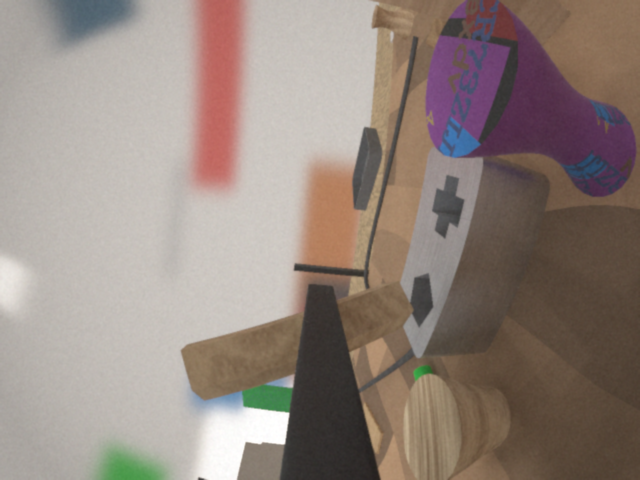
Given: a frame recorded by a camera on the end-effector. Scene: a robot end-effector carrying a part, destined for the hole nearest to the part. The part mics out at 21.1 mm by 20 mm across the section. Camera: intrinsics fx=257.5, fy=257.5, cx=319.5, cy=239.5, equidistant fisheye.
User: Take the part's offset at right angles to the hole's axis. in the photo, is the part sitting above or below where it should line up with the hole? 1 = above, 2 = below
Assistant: 2
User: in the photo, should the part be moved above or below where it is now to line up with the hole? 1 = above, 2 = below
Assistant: 1
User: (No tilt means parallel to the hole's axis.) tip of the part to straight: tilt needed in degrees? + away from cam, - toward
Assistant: -16°
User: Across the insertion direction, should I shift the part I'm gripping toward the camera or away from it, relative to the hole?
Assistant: I should shift it away from the camera.
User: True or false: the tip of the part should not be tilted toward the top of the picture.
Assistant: True
